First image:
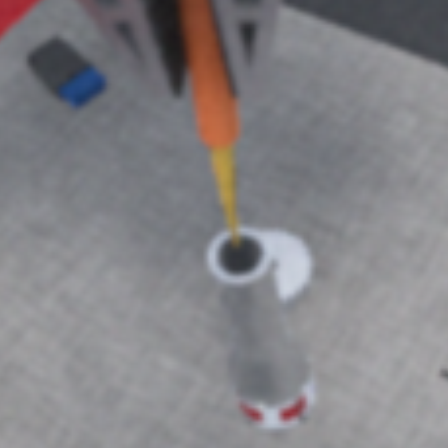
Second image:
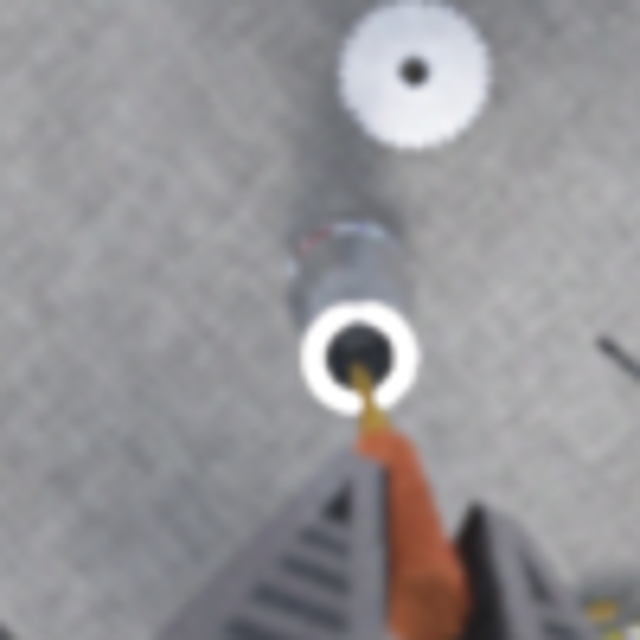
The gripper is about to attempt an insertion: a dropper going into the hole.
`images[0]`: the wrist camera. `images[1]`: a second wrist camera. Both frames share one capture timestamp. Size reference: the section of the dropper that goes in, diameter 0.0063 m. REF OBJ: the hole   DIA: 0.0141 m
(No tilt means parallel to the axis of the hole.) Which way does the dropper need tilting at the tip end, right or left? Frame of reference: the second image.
Right
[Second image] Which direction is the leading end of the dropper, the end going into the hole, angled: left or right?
left
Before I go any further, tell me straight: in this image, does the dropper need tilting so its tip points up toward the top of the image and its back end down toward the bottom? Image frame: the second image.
No
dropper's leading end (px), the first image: x=235, y=243
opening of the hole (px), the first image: x=239, y=254
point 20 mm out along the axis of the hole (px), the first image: x=229, y=215
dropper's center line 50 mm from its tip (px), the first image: x=220, y=135
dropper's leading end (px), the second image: x=358, y=367
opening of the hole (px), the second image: x=359, y=357
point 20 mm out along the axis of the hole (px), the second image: x=363, y=380
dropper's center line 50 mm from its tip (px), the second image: x=383, y=458
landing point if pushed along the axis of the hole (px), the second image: x=357, y=360
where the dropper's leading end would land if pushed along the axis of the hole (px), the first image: x=238, y=256
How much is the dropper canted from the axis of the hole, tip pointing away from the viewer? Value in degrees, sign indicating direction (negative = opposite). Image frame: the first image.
3.5
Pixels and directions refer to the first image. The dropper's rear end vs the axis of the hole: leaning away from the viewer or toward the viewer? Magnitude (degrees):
toward, 3.5°
